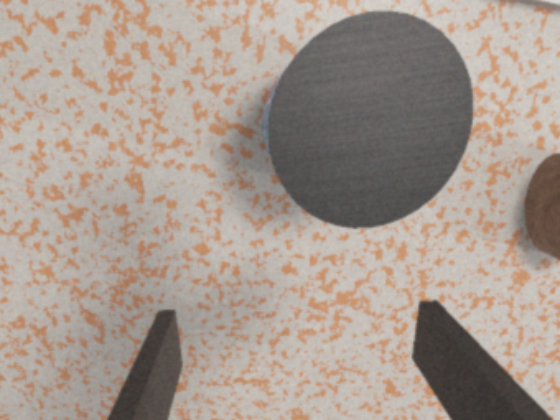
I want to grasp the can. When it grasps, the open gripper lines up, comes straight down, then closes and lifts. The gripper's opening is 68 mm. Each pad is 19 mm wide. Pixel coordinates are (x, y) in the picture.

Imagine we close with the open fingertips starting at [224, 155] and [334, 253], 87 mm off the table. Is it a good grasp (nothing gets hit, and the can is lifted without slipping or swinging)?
No.
